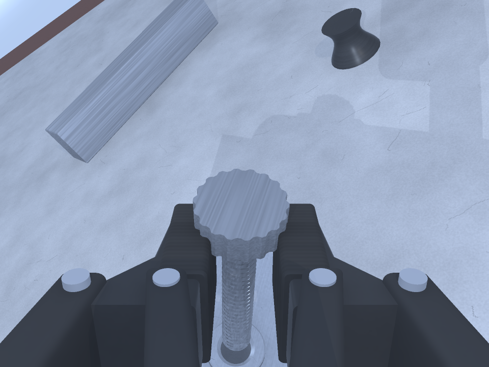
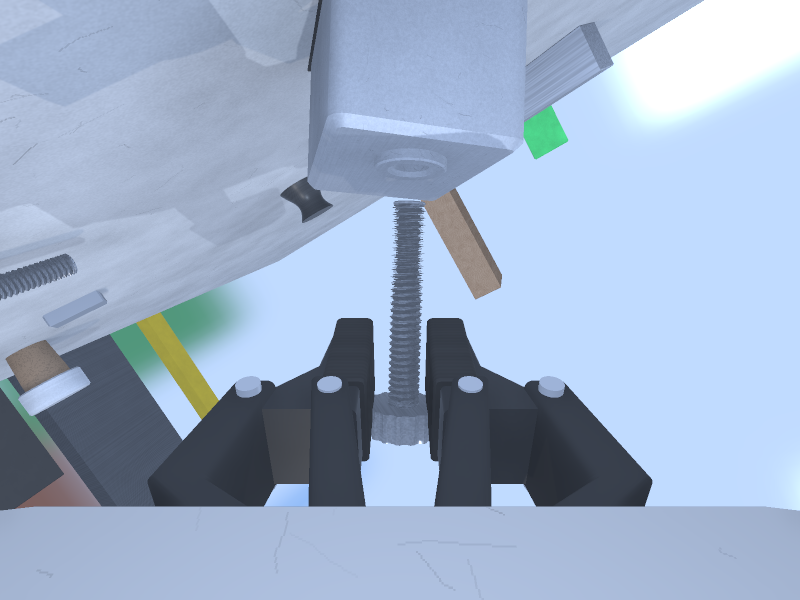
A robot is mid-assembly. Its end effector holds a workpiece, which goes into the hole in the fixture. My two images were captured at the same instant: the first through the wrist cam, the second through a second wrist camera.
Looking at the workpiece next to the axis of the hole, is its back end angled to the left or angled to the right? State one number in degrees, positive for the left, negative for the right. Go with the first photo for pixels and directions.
0
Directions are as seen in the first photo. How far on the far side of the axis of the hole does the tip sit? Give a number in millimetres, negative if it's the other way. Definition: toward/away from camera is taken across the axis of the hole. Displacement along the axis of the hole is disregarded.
-0.1
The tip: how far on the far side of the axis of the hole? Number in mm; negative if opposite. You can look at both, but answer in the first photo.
-0.1
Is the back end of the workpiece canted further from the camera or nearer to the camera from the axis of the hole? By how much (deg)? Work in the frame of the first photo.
further, 7 degrees
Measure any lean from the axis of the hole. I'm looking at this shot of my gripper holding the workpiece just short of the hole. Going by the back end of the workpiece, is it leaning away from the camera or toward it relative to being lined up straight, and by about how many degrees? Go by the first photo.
Away from the camera, 7°
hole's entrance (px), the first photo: [235, 347]
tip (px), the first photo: [236, 338]
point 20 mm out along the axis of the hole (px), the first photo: [237, 320]
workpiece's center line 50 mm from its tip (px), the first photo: [240, 222]
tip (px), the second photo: [409, 202]
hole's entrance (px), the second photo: [410, 170]
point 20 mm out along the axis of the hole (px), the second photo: [407, 255]
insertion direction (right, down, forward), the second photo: [0.03, -1.00, 0.01]
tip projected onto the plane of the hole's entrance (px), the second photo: [410, 170]
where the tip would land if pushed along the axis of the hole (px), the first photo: [235, 347]
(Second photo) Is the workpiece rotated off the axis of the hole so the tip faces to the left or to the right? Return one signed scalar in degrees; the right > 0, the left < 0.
0
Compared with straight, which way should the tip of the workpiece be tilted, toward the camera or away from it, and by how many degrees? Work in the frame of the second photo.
Away from the camera, 7°
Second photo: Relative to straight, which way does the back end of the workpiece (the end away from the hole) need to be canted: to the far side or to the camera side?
Camera side
